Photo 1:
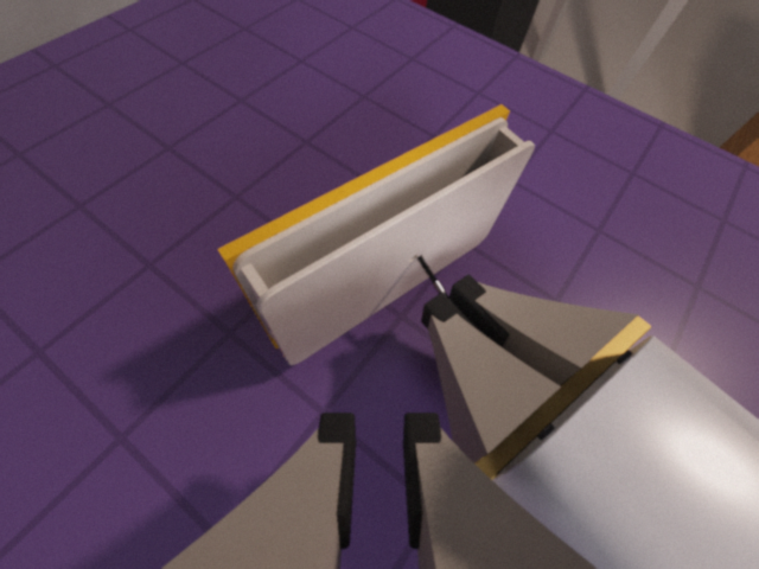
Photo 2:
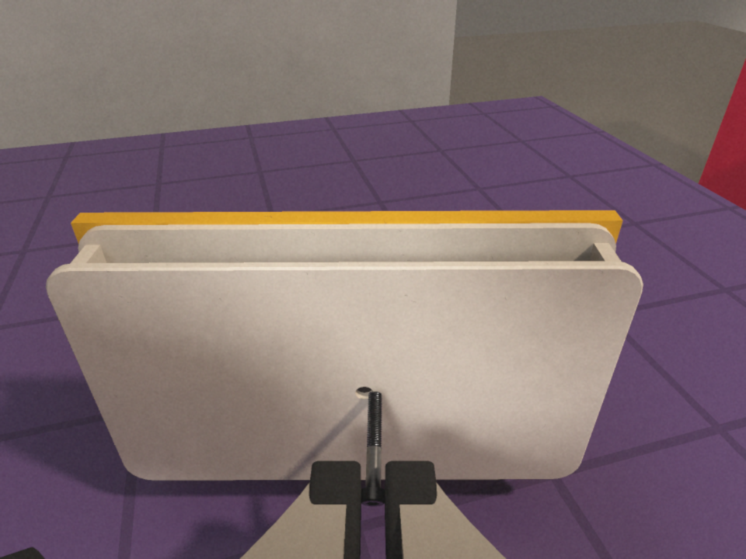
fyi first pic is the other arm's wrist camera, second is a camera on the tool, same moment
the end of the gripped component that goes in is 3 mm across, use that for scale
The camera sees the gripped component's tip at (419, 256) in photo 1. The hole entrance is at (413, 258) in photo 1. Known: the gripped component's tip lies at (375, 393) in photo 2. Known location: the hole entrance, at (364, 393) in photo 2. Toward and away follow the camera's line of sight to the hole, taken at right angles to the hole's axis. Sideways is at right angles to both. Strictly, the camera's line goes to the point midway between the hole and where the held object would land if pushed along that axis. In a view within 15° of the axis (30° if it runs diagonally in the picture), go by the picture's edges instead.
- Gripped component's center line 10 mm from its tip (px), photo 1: (433, 278)
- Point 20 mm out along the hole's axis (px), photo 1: (447, 297)
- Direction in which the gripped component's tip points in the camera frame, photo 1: [-0.53, -0.85, 0.05]
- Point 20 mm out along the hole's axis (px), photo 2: (362, 475)
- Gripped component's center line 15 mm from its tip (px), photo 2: (373, 465)
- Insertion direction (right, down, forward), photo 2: [0.00, -0.58, 0.81]
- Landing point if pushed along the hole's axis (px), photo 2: (375, 391)
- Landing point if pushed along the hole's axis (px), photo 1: (418, 255)

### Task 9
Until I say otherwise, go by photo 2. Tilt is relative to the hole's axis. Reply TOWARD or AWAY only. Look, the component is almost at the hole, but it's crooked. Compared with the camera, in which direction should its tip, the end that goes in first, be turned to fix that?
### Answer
AWAY

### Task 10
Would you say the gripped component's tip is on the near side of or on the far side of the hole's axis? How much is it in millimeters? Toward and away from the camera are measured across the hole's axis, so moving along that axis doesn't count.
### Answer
0.4 mm to the near side

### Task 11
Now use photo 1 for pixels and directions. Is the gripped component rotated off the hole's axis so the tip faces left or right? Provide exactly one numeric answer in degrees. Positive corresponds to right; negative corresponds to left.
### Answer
9

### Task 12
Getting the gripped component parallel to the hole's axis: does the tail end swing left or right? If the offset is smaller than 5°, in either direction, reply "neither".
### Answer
Right
